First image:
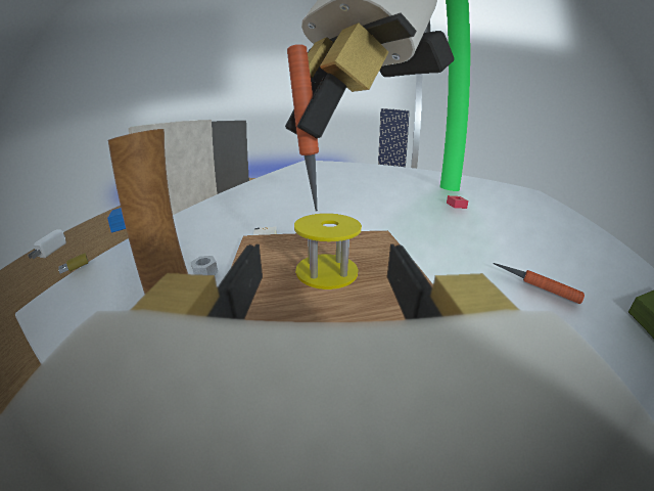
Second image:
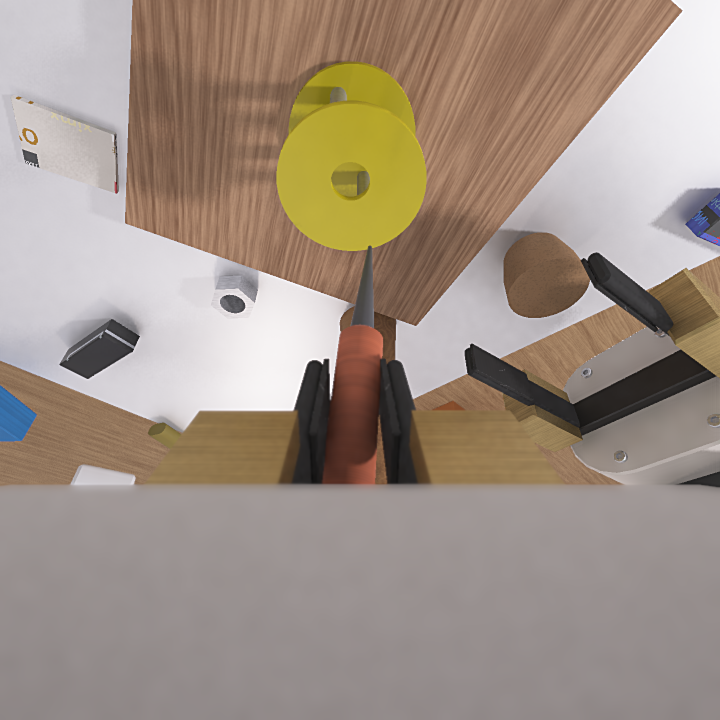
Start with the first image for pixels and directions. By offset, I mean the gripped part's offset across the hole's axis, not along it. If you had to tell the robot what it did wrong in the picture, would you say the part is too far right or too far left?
I'd say it's too far left.

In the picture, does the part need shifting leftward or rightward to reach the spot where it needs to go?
It needs shifting rightward.

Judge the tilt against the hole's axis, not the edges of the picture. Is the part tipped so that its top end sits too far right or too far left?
left

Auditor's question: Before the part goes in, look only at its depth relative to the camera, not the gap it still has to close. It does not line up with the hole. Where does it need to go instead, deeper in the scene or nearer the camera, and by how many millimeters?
Deeper in the scene, 11.9 mm

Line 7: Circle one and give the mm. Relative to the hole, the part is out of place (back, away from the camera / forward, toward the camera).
Forward, toward the camera, 11.9 mm
